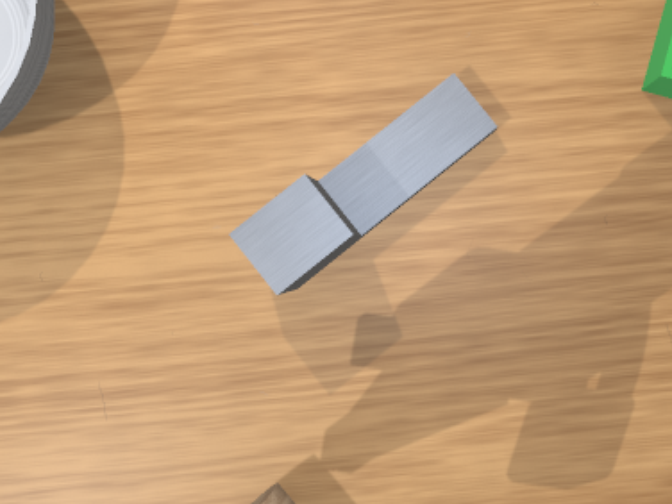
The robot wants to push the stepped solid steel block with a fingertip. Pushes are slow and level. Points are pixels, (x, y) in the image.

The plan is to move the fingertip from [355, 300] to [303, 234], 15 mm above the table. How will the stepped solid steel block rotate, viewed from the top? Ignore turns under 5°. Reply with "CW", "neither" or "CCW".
CW
